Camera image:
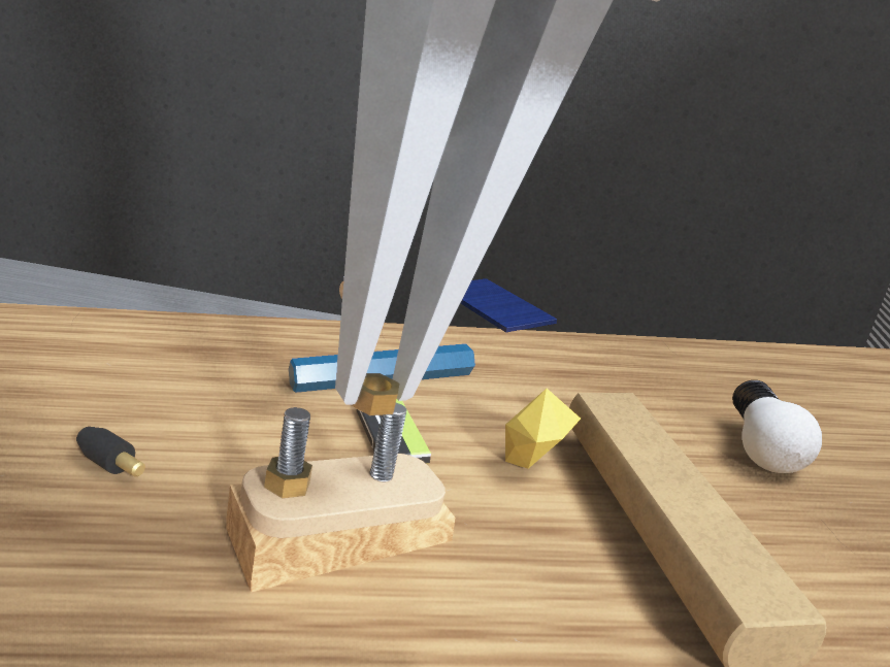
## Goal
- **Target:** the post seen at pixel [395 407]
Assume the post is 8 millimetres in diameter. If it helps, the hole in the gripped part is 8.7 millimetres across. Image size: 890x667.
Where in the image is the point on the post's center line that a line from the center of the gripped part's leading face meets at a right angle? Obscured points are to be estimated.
(399, 385)

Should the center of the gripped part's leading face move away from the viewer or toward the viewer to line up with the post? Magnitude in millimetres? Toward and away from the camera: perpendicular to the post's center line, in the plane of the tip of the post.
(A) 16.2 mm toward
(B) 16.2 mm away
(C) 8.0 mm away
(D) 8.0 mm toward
B

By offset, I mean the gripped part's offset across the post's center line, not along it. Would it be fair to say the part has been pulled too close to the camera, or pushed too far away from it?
pulled

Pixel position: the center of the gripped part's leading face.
(372, 404)

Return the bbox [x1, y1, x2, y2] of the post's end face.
[383, 401, 406, 413]

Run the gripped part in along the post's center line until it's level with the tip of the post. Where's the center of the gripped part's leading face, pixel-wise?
(368, 427)

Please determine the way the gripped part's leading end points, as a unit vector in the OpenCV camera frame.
[-0.20, 0.89, 0.42]

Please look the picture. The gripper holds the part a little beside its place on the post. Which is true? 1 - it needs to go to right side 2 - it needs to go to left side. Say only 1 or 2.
1

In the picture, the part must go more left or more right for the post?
More right

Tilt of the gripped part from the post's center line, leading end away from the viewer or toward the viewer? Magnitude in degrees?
2° away

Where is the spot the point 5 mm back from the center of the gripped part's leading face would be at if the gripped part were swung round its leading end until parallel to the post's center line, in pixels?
(375, 389)

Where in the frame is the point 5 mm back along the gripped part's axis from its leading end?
(375, 389)
